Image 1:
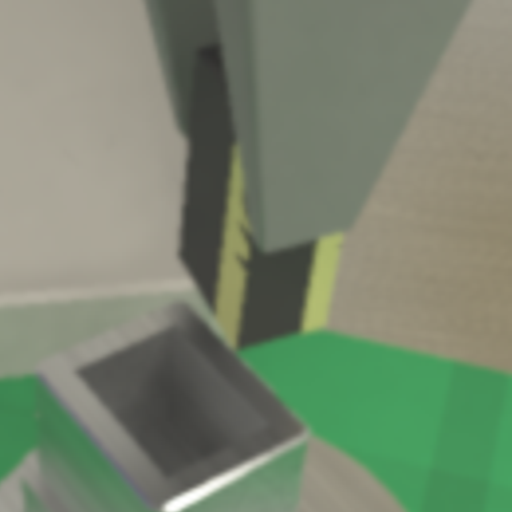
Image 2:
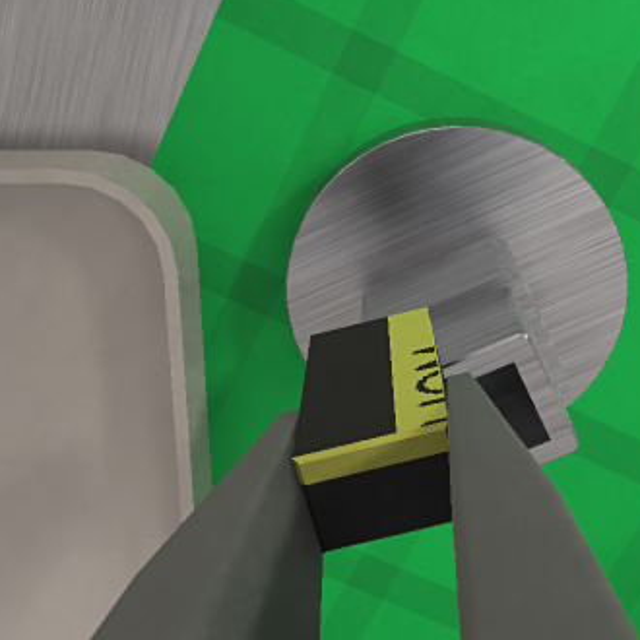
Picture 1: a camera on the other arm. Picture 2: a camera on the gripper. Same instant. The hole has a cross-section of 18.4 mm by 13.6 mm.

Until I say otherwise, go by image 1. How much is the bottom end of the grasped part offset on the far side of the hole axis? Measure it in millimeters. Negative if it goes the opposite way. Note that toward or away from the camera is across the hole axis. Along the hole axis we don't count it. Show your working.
Image 1: tip at (249, 294), hole at (170, 397)
Image 2: tip at (378, 357), hole at (473, 425)
Let g be the gap along the axis, d the offset away from image 1's camera, and s the offset to the right in image 1
s ≈ 8.0 mm
In image 1 it looks 12.6 mm out along the axis: 0.67 g + 0.74 d - 0.03 s = 12.6
In image 2 it looks -11.4 mm across the axis (right is positive): -0.92 d + 0.4 s = -11.4
Solving: g = 1.6 mm, d = 15.9 mm
Answer: 15.9
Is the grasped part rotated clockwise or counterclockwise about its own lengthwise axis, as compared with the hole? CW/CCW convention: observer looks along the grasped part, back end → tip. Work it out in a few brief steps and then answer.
Across its tip, its midline runs from (209, 304) to (289, 283)
Matched to the hole, that would run from (213, 310) to (284, 277)
So it's rolled about 11° clockwise
Answer: Clockwise
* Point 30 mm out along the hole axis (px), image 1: (181, 187)
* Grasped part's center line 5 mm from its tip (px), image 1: (254, 263)
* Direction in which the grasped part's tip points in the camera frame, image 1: [-0.13, 0.69, 0.71]
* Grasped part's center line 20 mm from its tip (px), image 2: (381, 432)
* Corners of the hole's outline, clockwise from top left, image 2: (395, 411), (514, 361), (551, 440), (434, 487)
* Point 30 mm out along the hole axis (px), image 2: (498, 572)
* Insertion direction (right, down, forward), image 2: [0.01, -0.24, 0.97]
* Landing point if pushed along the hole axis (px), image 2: (378, 352)
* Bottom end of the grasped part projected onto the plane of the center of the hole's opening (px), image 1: (248, 303)
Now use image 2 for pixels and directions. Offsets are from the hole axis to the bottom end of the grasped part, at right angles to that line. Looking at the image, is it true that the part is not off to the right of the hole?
Yes
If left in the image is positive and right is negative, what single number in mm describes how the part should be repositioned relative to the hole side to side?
-12.6 mm
